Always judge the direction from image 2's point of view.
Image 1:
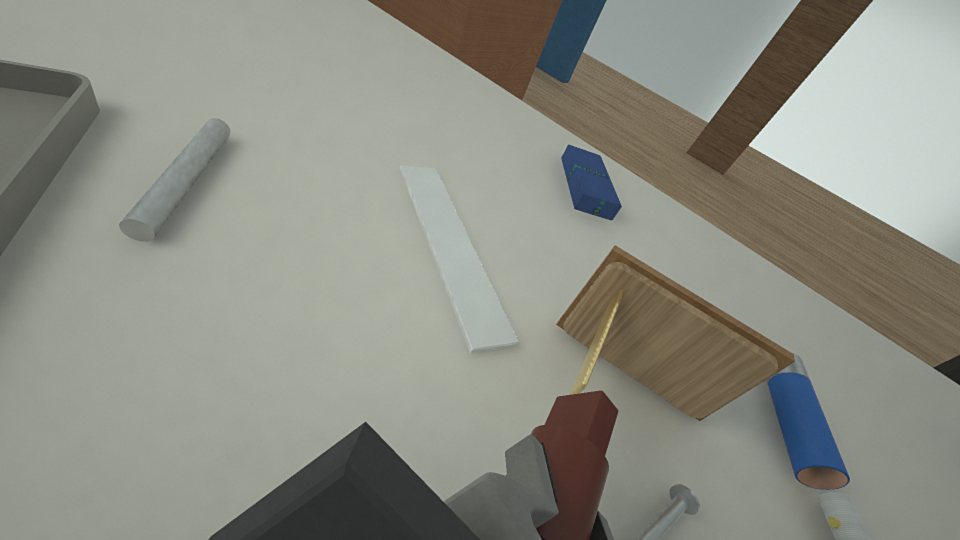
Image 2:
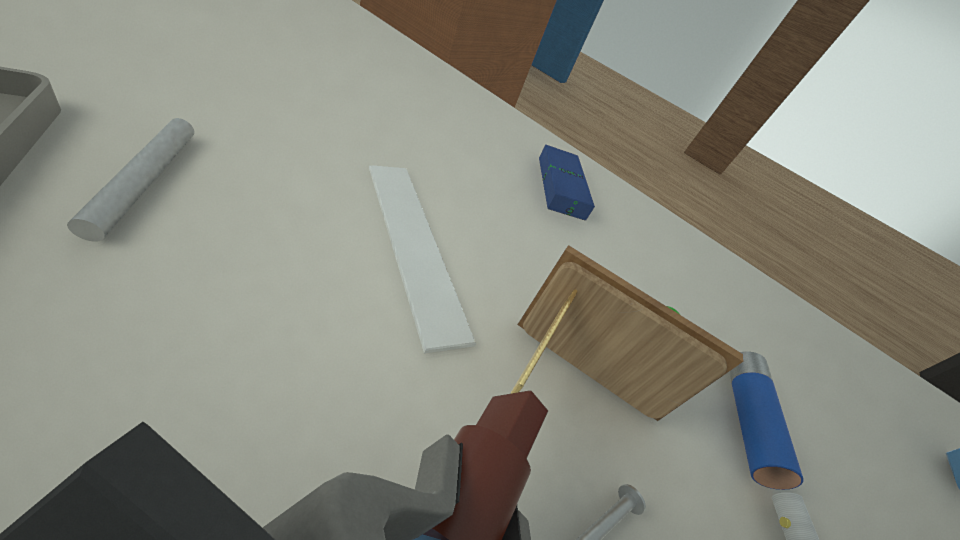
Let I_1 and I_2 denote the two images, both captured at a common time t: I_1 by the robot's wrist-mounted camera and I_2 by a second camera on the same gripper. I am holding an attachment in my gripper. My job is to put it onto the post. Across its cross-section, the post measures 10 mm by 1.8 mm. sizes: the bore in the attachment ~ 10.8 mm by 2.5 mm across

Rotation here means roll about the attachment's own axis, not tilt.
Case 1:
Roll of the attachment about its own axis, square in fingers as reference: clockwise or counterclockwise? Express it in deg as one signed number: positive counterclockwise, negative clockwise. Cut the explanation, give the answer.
0.0

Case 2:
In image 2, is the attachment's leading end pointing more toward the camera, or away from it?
Away
